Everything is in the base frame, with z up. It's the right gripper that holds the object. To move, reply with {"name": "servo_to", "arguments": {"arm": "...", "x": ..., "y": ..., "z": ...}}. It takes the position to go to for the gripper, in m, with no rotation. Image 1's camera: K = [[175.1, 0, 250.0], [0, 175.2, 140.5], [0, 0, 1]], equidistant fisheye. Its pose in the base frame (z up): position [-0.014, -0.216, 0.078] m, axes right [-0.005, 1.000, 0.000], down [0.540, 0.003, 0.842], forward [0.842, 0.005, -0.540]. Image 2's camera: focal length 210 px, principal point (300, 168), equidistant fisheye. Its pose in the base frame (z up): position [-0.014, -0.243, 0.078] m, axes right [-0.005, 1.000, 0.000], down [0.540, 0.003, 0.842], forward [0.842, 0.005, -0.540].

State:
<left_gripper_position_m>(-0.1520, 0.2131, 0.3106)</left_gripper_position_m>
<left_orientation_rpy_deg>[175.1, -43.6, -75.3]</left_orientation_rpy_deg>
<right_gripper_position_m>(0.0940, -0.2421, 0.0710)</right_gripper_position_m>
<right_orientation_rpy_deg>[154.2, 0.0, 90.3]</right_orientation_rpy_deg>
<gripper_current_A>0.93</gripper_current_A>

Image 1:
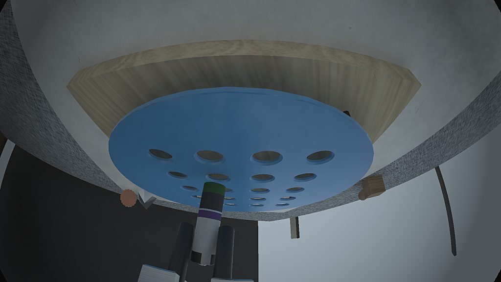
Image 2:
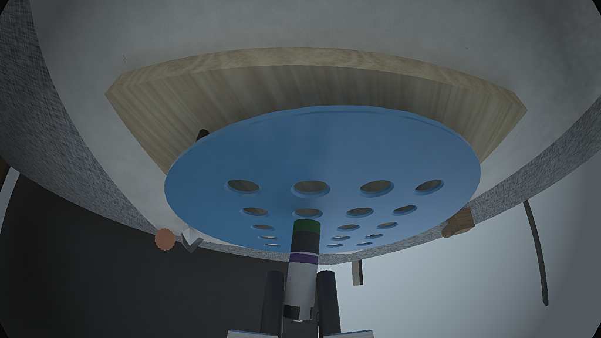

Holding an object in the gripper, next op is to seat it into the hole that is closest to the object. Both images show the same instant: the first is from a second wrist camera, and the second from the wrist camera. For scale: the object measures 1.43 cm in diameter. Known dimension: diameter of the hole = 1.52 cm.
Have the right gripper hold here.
{"name": "servo_to", "arguments": {"arm": "right", "x": 0.0940, "y": -0.2421, "z": 0.0710}}

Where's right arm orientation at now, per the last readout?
[154.2, 0.0, 90.3]
